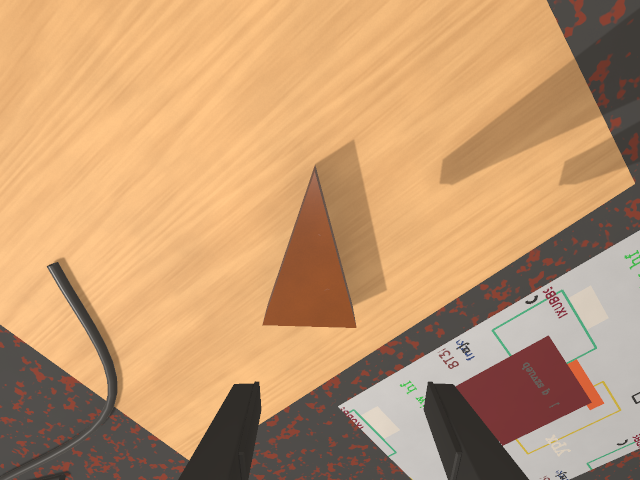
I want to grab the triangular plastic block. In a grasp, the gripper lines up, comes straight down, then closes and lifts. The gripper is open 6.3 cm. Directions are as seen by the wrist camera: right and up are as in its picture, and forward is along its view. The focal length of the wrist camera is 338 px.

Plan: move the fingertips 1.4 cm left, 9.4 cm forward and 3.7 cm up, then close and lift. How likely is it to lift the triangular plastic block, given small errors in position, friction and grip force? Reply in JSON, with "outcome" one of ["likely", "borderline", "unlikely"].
{"outcome": "likely"}

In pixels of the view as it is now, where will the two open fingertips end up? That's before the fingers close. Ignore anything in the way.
[265, 273] and [360, 273]

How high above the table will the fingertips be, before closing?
1.6 cm
